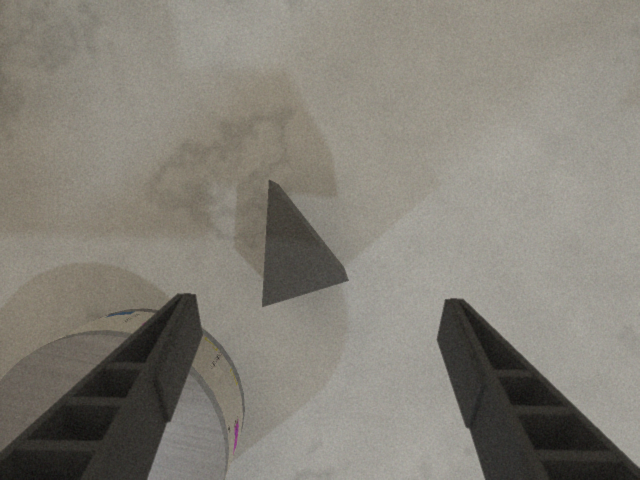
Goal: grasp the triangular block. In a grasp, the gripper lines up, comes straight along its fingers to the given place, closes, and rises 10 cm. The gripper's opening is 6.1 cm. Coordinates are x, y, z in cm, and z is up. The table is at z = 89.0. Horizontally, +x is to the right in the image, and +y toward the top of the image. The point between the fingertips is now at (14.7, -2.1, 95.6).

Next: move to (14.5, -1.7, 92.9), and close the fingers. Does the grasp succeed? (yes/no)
no

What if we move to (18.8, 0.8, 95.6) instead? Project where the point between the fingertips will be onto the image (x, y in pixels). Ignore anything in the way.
(486, 199)

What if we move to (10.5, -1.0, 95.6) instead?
(154, 273)

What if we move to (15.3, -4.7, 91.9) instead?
(339, 361)

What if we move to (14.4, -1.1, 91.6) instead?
(313, 257)

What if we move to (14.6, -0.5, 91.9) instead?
(318, 239)

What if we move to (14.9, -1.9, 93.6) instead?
(328, 293)

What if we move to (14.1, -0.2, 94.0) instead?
(299, 236)

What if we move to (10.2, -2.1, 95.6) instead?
(143, 316)
